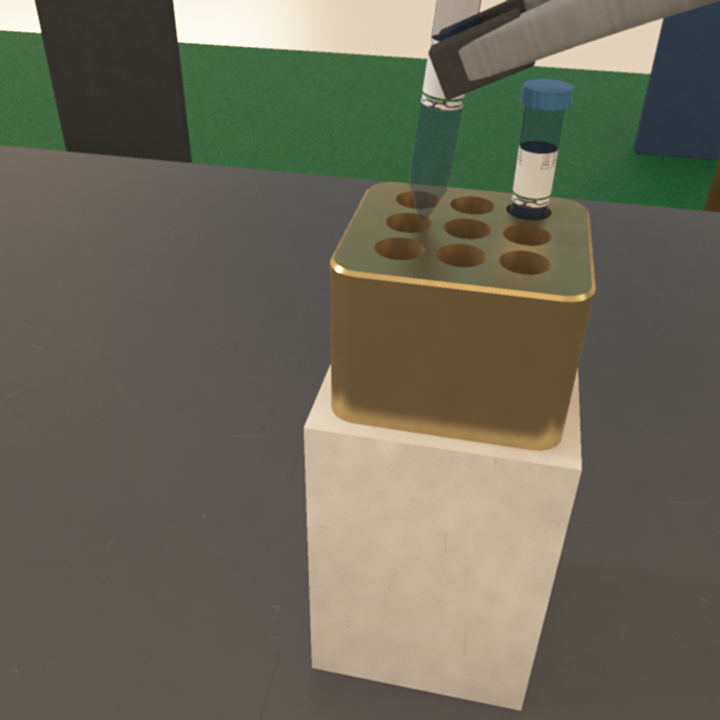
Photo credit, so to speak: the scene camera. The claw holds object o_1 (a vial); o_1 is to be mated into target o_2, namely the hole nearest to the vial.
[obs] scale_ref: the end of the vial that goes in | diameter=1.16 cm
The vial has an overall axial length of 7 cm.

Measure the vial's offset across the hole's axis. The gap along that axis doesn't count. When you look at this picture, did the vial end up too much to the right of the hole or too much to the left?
right
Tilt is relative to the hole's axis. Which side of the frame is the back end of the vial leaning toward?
Right
